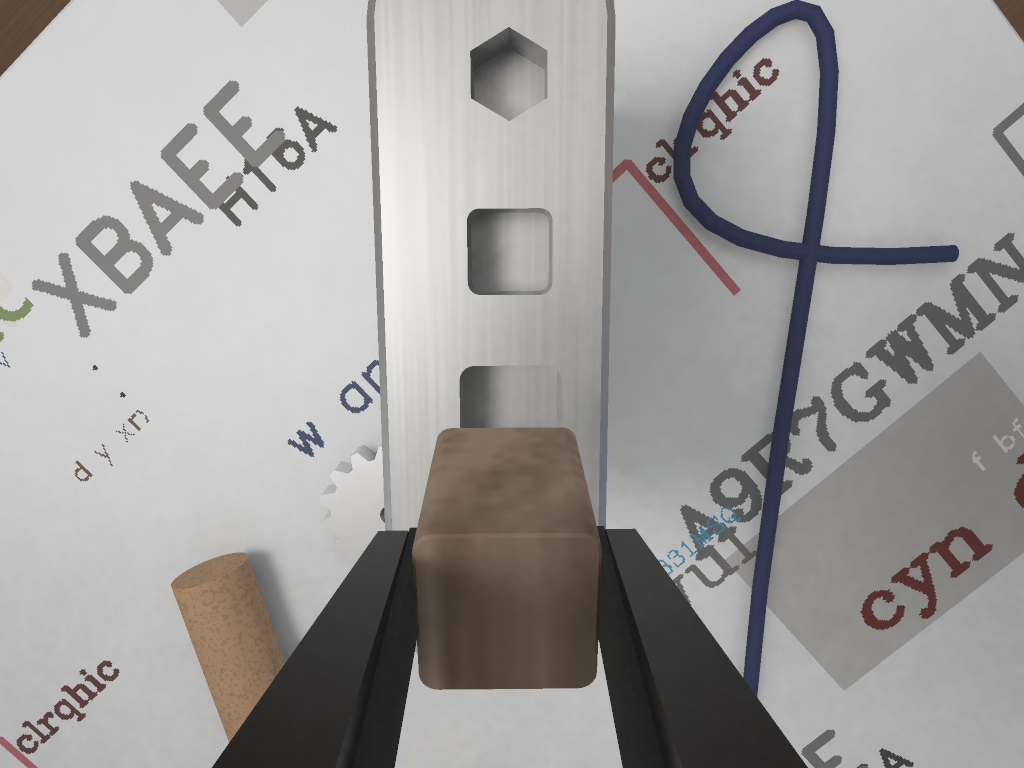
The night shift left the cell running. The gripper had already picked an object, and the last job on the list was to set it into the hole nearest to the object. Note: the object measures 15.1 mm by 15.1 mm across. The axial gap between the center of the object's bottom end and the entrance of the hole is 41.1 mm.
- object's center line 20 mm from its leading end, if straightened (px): [505, 566]
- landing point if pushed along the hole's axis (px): [508, 410]
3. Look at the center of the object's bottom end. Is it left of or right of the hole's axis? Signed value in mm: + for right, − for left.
-0.4
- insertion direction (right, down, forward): [0.00, -0.18, 0.98]
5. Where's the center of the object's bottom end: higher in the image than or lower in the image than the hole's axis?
higher
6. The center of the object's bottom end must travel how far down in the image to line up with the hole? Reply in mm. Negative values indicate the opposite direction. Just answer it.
0.8
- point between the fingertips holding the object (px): [507, 564]
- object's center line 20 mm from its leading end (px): [507, 598]
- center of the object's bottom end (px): [506, 489]
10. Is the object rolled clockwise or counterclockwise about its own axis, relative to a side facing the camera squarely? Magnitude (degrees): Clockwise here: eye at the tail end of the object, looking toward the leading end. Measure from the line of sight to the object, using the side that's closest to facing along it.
0°
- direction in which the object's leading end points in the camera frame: [-0.01, -0.32, 0.95]
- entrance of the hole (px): [510, 415]
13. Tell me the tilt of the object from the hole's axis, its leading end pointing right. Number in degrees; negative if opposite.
-1
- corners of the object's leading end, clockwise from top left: [436, 427], [576, 426], [573, 548], [441, 549]
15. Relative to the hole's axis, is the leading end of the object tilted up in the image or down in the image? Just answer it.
up
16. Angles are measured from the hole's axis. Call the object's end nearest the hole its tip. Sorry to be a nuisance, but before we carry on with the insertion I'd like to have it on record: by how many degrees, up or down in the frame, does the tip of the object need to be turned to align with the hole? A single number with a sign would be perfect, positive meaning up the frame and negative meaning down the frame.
-9°
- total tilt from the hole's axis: 9°
